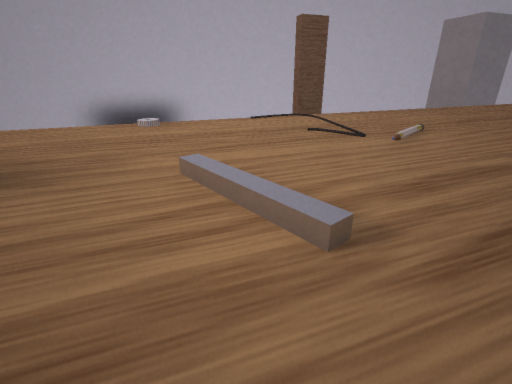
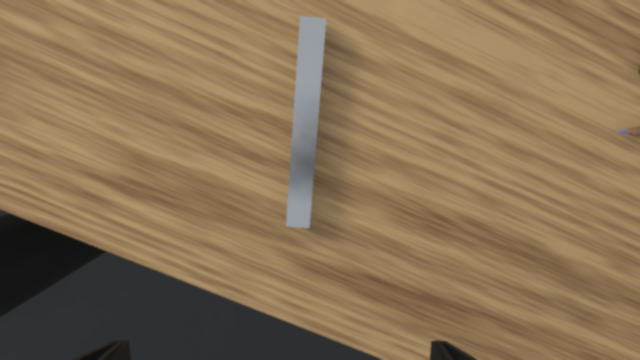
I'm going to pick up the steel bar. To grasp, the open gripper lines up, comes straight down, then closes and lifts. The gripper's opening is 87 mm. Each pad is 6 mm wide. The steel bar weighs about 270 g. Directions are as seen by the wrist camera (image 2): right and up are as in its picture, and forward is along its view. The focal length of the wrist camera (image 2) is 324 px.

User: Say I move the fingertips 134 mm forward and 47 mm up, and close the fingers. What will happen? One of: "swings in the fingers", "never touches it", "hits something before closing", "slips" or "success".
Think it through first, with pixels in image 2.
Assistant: Open fingertips: (241, 182) and (365, 183)
Their height above the table: 19 mm
Way in: clear.
Between the pads: nothing. They close 6 mm short of it.
Answer: never touches it

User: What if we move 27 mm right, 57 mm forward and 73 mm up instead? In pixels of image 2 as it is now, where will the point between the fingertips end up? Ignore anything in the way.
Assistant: (352, 130)
